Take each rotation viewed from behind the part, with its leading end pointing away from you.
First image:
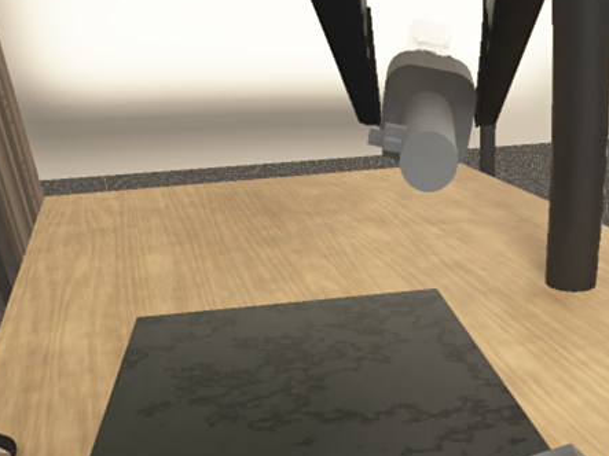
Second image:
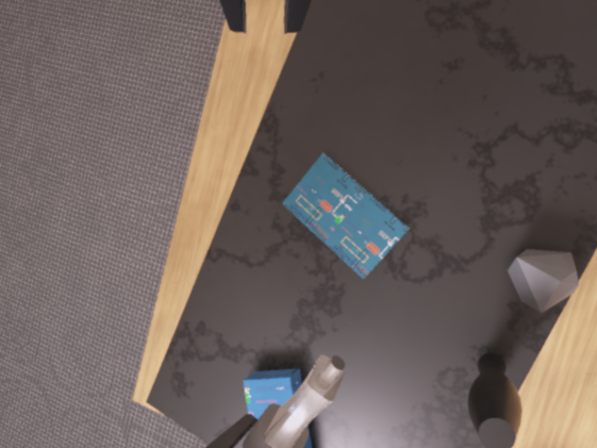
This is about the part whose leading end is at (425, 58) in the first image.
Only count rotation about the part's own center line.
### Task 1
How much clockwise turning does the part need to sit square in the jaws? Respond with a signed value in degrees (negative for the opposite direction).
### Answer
-9
